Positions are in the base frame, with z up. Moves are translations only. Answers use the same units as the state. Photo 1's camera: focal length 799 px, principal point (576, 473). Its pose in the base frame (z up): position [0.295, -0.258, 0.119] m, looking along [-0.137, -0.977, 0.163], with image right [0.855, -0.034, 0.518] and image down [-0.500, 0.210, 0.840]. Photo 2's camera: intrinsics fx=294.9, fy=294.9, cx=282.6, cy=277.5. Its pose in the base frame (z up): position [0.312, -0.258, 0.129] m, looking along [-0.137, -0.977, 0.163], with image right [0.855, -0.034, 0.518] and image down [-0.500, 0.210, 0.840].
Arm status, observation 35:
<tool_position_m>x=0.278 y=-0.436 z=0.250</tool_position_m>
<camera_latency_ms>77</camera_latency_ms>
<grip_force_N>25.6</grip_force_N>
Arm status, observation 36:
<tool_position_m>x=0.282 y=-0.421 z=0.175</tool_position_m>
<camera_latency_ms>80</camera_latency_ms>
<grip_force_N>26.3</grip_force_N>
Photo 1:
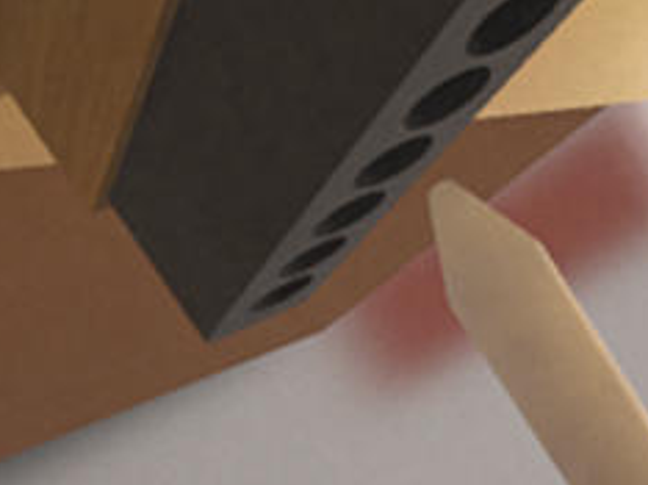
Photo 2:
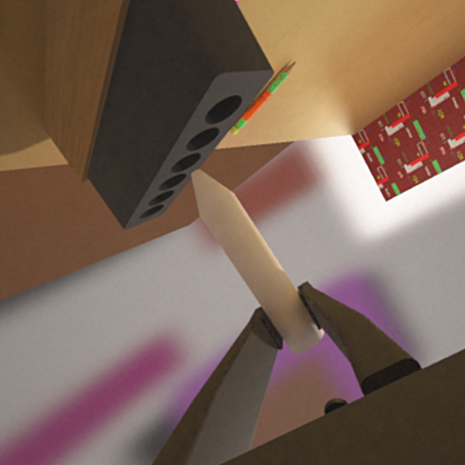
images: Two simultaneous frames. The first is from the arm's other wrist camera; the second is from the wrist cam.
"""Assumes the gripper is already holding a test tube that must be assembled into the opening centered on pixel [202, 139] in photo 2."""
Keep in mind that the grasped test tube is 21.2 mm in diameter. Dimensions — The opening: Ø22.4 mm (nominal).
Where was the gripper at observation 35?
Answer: x=0.278 y=-0.436 z=0.250
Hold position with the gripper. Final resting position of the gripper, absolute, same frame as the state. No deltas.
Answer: x=0.282 y=-0.421 z=0.175
